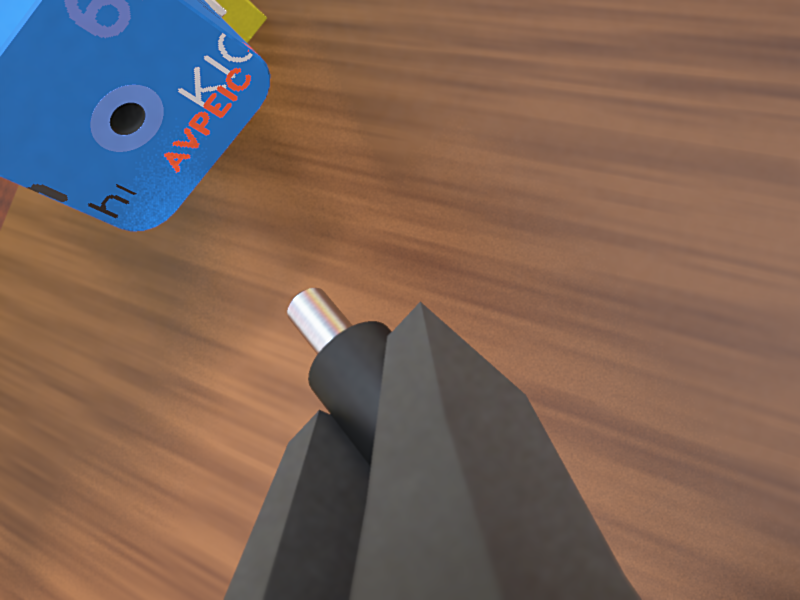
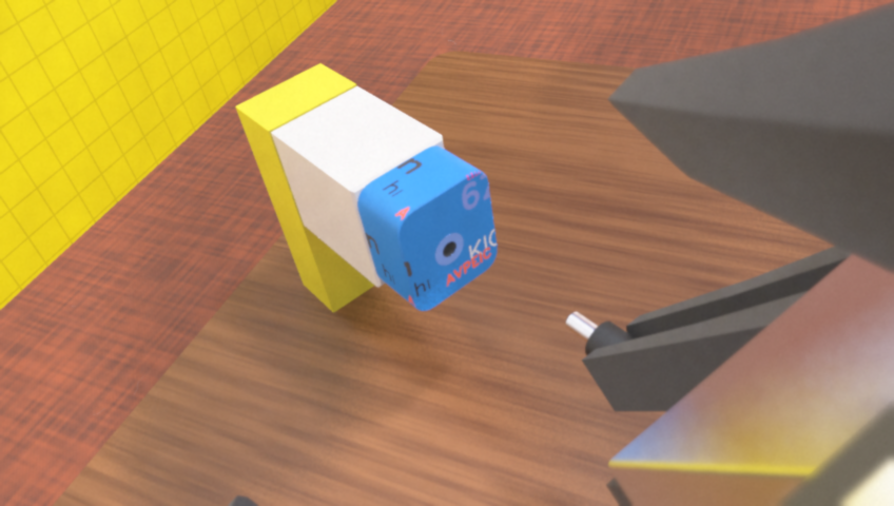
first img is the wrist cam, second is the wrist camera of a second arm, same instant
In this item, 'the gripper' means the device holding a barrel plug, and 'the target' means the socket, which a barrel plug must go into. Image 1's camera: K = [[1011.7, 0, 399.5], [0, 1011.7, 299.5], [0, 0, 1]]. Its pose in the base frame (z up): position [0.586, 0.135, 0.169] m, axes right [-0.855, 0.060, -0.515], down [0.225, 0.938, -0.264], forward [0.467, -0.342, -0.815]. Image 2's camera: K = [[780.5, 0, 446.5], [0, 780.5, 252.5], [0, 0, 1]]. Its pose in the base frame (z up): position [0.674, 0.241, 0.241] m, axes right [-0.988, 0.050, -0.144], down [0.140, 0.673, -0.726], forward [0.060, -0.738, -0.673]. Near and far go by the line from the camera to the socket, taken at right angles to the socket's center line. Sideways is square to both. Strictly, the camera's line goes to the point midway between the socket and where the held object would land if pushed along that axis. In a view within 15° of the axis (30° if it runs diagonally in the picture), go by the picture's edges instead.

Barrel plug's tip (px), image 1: [303, 301]
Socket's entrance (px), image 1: [127, 118]
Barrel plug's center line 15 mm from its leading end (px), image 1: [369, 381]
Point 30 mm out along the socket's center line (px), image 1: [217, 233]
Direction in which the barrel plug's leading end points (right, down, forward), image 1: [-0.56, -0.62, 0.55]
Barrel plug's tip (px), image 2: [570, 318]
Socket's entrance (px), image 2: [449, 249]
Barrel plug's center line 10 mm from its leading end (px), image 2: [596, 337]
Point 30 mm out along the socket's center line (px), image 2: [512, 294]
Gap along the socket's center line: 50.2 mm
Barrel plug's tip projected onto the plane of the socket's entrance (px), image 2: [457, 239]
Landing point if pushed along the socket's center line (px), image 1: [135, 95]
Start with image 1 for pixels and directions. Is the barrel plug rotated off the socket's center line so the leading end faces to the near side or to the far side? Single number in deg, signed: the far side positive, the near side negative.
0
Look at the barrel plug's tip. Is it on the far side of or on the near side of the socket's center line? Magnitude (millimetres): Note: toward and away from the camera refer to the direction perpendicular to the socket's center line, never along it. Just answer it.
Near side, 2.6 mm
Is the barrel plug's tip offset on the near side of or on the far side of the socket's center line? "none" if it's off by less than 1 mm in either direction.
Near side
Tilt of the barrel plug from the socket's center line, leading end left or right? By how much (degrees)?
0 degrees
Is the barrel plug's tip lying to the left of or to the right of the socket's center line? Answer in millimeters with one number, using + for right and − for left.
3.1
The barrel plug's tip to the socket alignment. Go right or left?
Left
